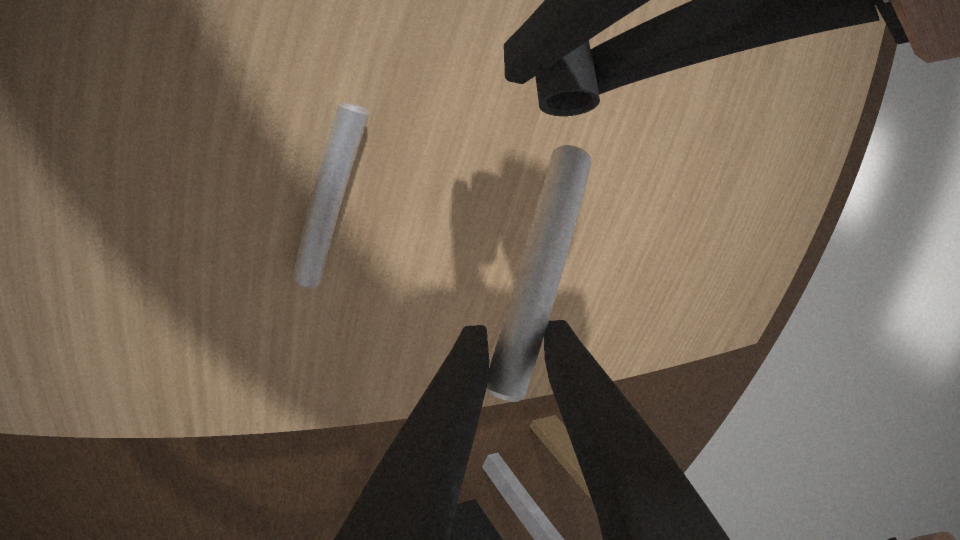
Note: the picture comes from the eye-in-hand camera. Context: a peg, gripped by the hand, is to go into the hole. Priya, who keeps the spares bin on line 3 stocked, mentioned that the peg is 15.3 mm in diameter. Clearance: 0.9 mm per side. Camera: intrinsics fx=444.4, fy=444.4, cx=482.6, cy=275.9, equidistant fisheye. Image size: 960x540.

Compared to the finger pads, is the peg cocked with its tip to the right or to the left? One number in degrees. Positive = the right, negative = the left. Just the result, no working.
20
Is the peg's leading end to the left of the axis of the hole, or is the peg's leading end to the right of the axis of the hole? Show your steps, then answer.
Tip at (573, 151), hole at (569, 103)
Gap along the axis ≈ 15.2 mm
Pushed straight in, it lands at (568, 115)
Its miss has a component of 2.4 px to the left
Scale that way ≈ 2.65 px/mm
Offset = 2.4 / 2.65 = 0.9 mm
Final answer: left
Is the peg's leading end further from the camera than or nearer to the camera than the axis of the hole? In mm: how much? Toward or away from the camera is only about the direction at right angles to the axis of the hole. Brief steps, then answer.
Tip at (573, 151), hole at (569, 103)
Gap along the axis ≈ 15.2 mm
Pushed straight in, it lands at (568, 115)
Its miss has a component of 11.6 px further from the camera
Scale that way ≈ 1.1 px/mm
Offset = 11.6 / 1.1 = 10.5 mm
Final answer: further, 10.5 mm
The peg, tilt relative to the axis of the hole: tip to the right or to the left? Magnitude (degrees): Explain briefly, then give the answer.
Tip at (573, 151)
50 mm back along its center line: (538, 279)
If it were straight, that would be at (587, 284)
The difference has a component of 47.9 px to the left
At about 2.78 px/mm, that's 47.9 / 2.78 = 17.2 mm
Its tail end leans asin(17.2 / 50) = 20° that way, so its tip points to the right
Final answer: right, 20°
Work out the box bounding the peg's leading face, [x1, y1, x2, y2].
[559, 145, 588, 158]
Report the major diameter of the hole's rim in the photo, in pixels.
46 px
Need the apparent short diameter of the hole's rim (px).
20 px
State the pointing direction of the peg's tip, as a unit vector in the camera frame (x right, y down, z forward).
[0.29, -0.95, 0.07]
